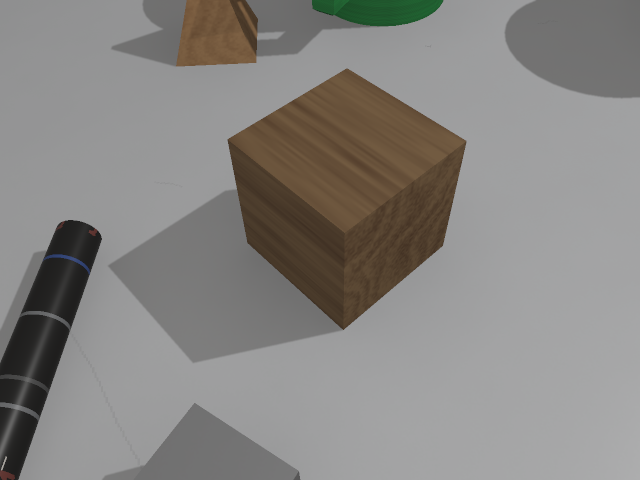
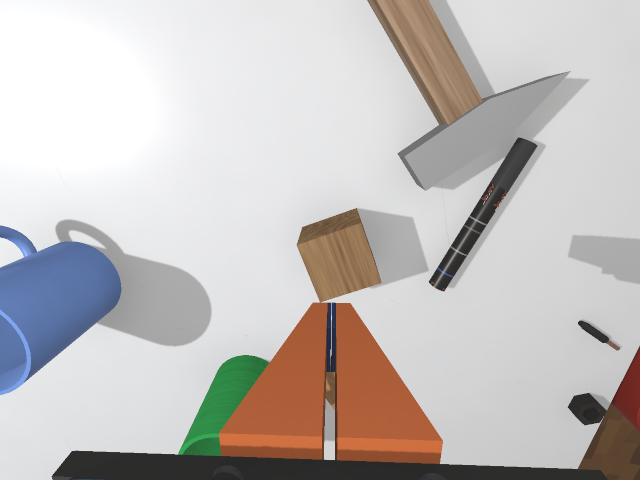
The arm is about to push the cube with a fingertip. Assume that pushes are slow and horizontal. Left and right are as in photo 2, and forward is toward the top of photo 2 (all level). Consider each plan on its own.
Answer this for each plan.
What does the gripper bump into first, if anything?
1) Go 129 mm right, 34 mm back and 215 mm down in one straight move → The marker
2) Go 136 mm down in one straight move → Nothing
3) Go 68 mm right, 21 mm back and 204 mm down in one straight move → The table
